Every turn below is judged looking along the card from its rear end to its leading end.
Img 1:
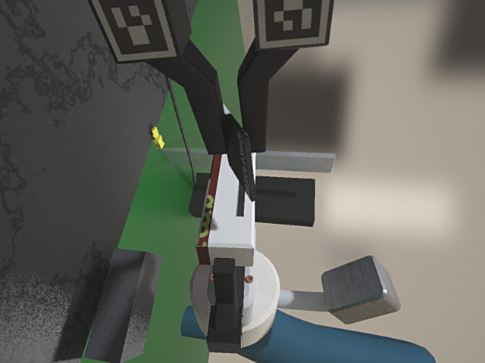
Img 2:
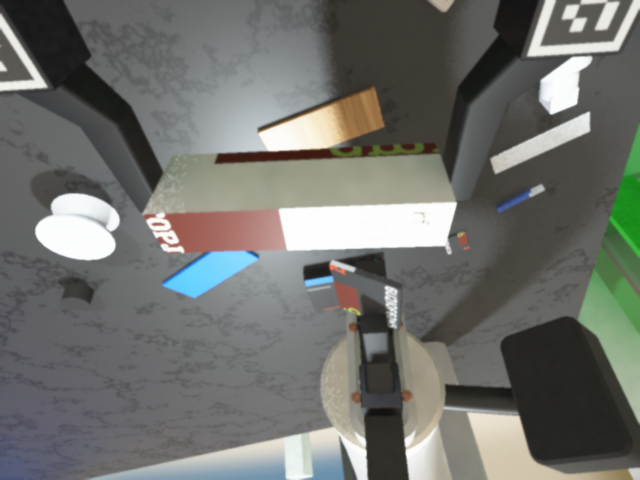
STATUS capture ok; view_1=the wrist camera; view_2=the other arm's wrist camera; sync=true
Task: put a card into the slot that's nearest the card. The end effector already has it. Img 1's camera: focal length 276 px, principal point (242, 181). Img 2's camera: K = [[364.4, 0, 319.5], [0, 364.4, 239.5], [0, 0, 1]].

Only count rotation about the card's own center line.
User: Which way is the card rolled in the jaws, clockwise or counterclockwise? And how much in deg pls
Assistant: 26° counterclockwise
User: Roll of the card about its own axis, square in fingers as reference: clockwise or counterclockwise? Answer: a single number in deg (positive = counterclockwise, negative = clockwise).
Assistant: +26
